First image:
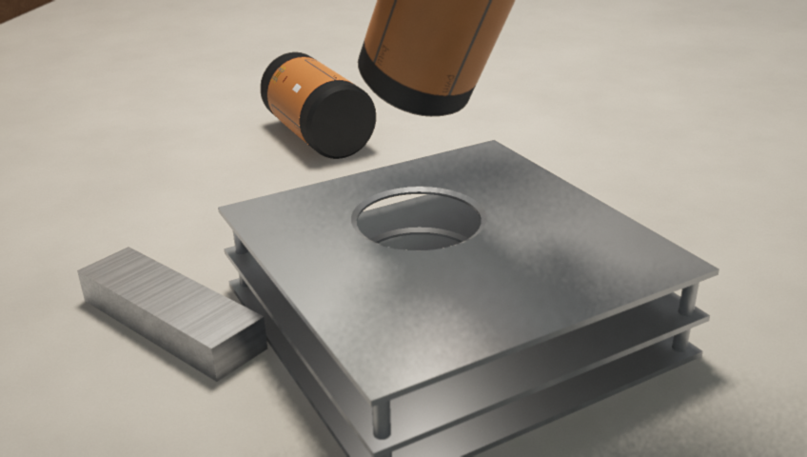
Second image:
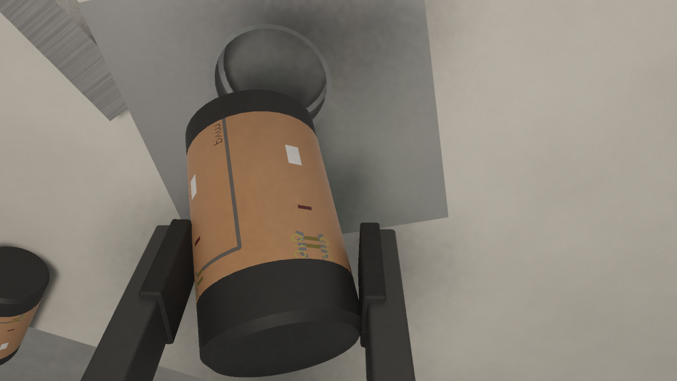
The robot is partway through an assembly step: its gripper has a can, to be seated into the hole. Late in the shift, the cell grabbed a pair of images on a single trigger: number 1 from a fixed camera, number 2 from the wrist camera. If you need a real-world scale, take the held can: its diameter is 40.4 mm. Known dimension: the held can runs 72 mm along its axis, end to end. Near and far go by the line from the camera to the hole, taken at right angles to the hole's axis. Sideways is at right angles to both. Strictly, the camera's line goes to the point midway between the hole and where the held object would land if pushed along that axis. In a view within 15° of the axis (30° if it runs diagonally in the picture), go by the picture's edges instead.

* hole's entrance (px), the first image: [418, 216]
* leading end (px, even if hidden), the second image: [250, 131]
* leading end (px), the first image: [412, 81]
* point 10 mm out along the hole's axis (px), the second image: [267, 95]
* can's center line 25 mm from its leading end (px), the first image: [437, 20]
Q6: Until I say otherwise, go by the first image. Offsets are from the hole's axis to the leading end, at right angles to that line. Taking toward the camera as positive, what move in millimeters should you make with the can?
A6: 4.6 mm
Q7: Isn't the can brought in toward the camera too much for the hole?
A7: No
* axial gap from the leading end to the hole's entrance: 49.8 mm
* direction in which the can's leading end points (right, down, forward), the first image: [-0.30, 0.67, 0.68]
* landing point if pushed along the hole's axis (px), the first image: [414, 210]
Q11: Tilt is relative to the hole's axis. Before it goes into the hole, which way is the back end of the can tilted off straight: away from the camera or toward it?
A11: The back end is tilted 17° toward the camera.
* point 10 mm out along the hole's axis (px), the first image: [418, 191]
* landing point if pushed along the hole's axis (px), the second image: [269, 74]
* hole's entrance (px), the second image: [270, 85]
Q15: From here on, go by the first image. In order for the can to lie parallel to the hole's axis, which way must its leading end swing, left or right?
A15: right
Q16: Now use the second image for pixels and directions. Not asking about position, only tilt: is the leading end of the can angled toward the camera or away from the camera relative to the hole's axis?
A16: toward
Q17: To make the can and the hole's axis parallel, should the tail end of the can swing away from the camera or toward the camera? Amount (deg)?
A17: toward, 16°
